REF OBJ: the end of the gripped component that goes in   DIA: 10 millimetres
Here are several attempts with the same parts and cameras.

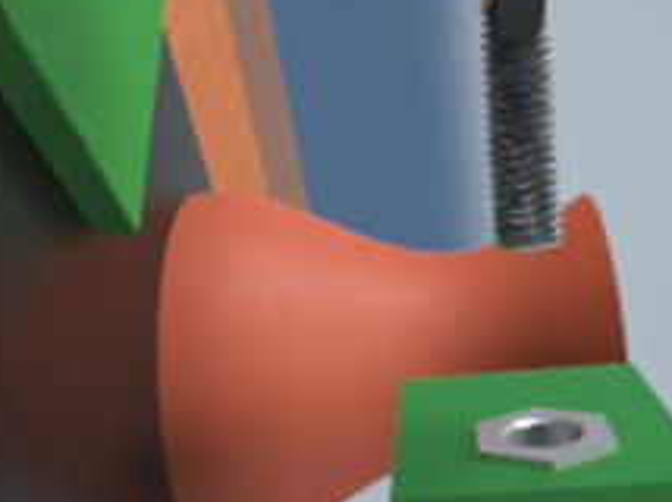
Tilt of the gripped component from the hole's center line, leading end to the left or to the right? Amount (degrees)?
left, 1 degree
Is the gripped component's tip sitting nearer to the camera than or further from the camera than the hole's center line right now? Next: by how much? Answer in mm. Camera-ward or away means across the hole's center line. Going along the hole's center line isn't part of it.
nearer, 2.7 mm
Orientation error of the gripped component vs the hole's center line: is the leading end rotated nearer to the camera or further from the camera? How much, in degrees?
further, 7 degrees
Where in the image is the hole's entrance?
(543, 432)

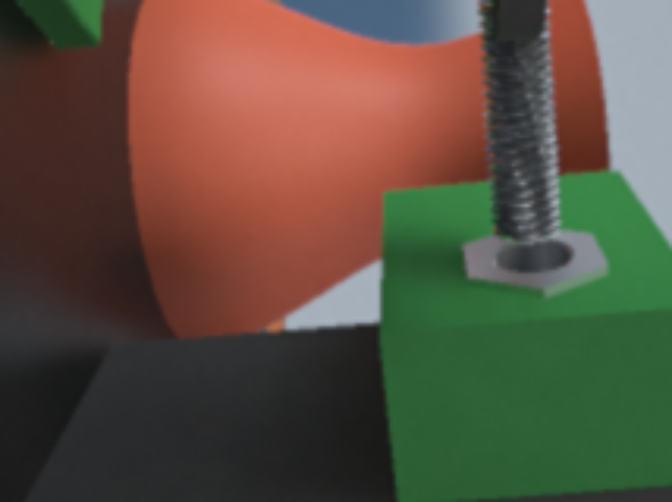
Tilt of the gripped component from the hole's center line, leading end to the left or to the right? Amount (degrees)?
0 degrees
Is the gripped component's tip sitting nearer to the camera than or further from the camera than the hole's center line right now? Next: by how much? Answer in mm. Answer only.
further, 3.0 mm
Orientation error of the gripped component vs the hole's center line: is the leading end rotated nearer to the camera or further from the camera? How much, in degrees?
nearer, 1 degree
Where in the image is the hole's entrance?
(532, 254)

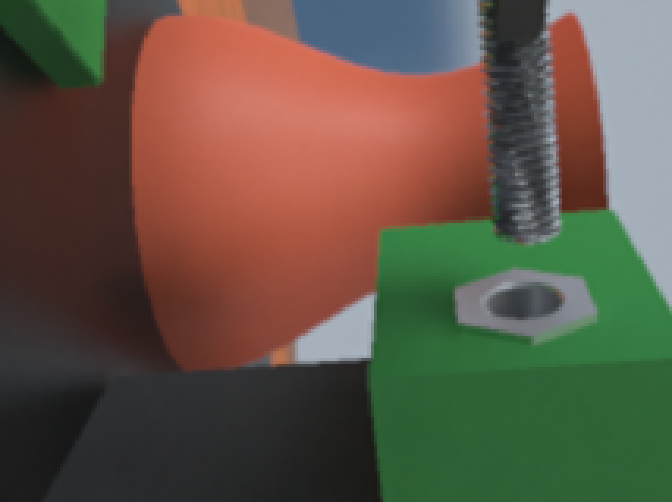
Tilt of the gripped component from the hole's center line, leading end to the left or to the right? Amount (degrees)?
0 degrees
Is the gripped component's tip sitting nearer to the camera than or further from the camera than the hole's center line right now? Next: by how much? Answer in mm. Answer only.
further, 3.8 mm
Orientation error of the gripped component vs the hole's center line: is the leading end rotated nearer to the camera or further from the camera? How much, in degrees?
0 degrees
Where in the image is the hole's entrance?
(522, 299)

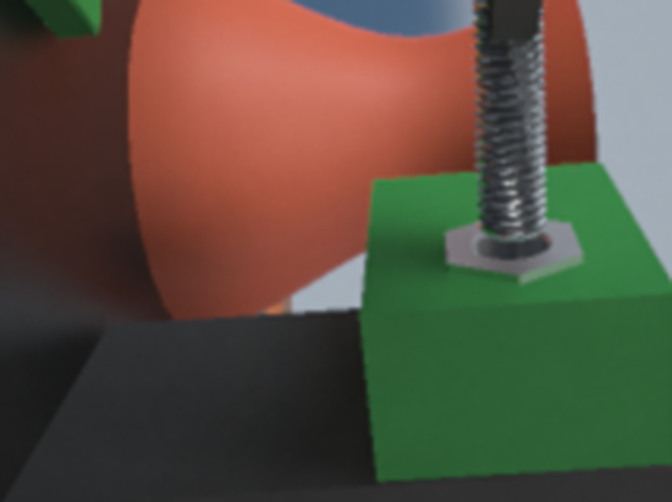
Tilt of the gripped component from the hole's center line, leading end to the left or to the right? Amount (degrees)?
left, 2 degrees
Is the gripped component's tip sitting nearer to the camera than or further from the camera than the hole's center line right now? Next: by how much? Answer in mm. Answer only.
nearer, 0.1 mm
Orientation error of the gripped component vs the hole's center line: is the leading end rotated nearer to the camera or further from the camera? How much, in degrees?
further, 1 degree
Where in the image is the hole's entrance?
(511, 242)

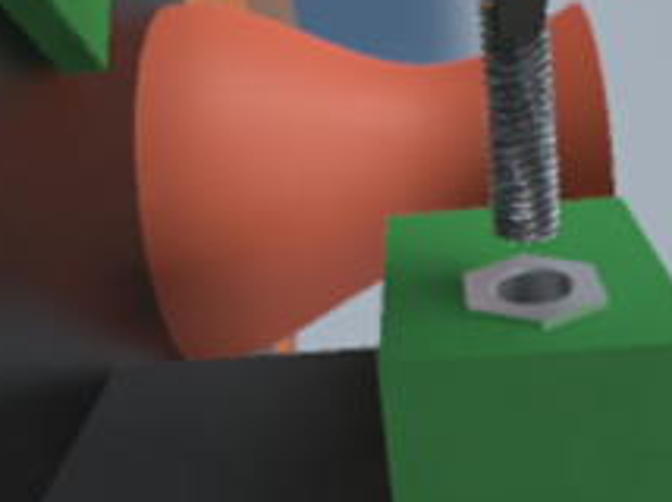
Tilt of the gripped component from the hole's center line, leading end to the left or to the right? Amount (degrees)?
0 degrees
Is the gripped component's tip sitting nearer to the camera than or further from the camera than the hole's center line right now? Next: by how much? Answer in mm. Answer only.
further, 4.1 mm
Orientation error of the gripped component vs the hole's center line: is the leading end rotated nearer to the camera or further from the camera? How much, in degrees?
0 degrees
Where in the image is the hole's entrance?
(532, 285)

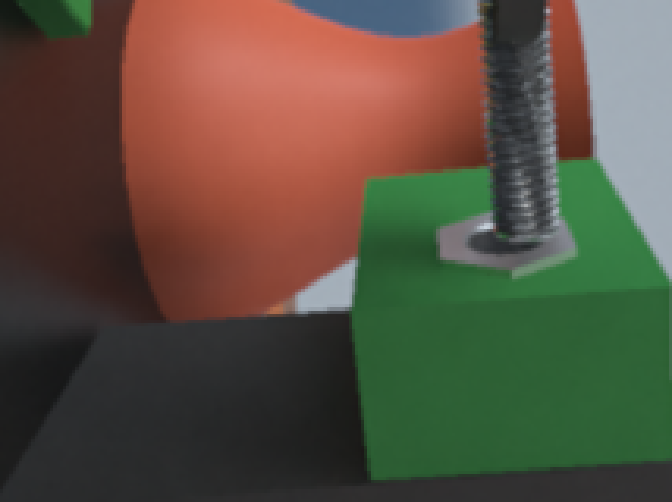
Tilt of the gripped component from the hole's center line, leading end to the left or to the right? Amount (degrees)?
0 degrees
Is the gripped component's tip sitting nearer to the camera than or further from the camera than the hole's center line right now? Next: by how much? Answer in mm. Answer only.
nearer, 0.1 mm
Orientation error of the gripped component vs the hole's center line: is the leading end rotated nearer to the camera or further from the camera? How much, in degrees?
0 degrees
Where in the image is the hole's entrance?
(504, 237)

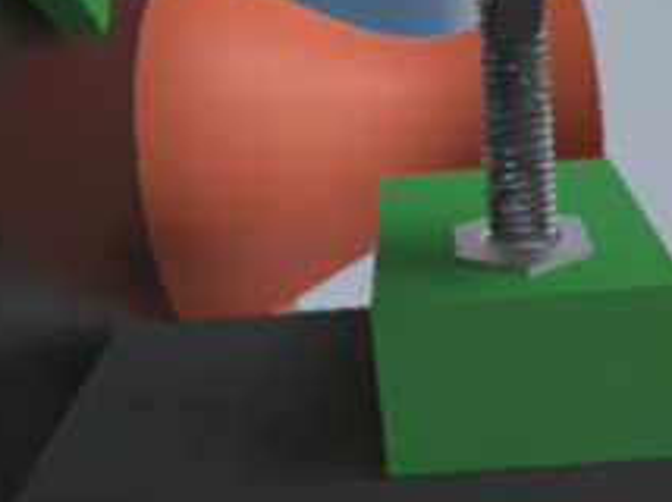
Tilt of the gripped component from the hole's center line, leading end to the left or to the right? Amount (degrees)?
left, 1 degree
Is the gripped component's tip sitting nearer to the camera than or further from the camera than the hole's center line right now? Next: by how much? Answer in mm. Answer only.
nearer, 5.7 mm
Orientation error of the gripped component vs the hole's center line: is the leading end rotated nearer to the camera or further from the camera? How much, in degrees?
nearer, 5 degrees
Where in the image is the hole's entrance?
(520, 236)

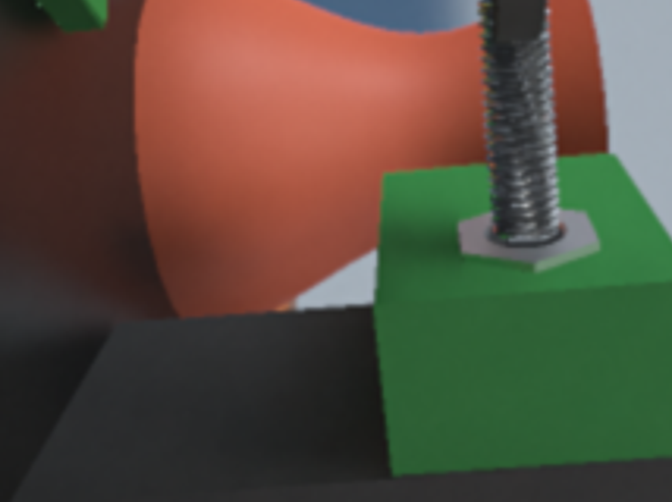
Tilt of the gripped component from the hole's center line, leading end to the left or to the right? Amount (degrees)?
0 degrees
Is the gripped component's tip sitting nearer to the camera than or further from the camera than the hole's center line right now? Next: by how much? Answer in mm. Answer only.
0.0 mm
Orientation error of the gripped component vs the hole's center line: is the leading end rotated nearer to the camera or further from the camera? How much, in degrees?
0 degrees
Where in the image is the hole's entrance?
(525, 231)
